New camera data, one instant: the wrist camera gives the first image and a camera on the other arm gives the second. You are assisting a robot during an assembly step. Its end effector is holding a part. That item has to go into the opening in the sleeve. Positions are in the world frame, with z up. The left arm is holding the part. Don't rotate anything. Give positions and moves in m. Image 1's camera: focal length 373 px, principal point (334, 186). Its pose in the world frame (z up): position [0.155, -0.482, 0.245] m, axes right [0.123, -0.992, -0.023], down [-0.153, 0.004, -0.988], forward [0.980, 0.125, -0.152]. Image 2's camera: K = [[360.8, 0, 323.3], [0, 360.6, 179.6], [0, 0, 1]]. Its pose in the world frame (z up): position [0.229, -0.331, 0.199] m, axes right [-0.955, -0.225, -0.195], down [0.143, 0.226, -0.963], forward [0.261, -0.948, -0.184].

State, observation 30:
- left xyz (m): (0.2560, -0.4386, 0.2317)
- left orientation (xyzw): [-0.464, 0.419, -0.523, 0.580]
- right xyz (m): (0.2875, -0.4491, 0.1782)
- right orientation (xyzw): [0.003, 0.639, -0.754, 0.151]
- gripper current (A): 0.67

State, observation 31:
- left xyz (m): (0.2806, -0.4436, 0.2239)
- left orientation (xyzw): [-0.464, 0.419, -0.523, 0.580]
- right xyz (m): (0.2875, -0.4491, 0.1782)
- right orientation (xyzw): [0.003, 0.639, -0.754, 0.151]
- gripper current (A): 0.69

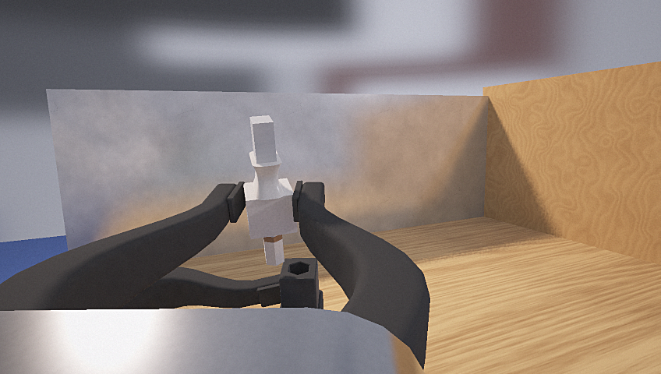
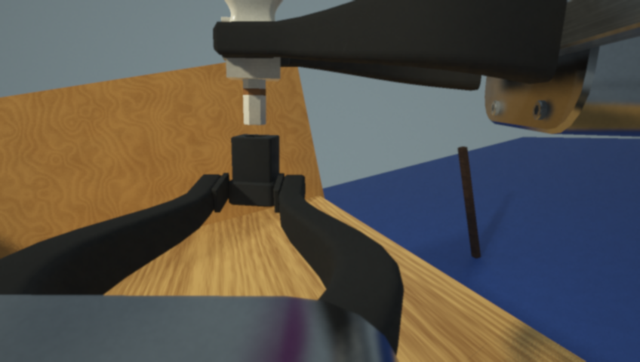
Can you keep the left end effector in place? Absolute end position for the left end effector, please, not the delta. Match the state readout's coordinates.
(0.2806, -0.4436, 0.2239)
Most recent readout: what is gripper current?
0.69 A
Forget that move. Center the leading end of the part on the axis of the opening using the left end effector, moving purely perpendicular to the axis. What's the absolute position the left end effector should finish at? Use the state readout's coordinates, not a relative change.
(0.2836, -0.4515, 0.2244)
